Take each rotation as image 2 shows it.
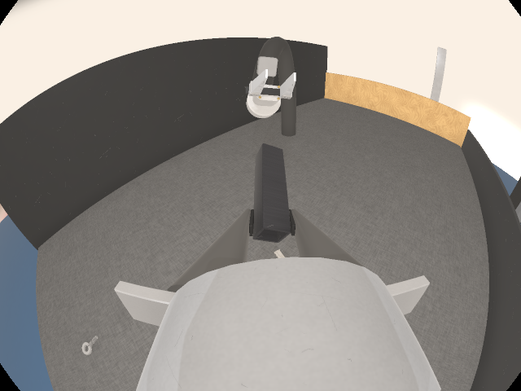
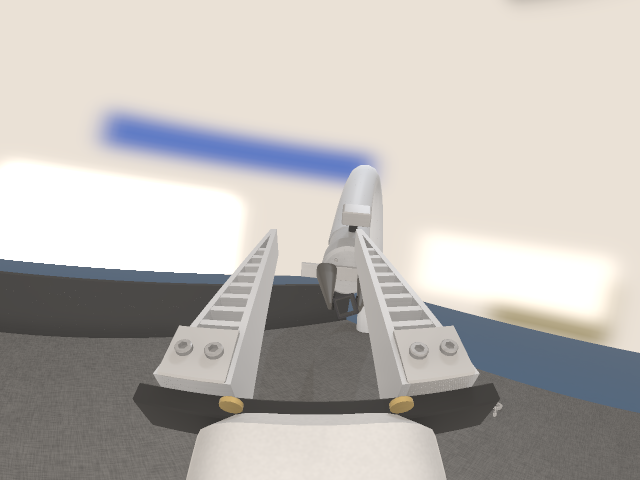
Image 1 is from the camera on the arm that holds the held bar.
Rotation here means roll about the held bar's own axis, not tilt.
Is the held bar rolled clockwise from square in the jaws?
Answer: No

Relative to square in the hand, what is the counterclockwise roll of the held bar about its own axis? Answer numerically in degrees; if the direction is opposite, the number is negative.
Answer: 22

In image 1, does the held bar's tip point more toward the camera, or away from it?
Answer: Away
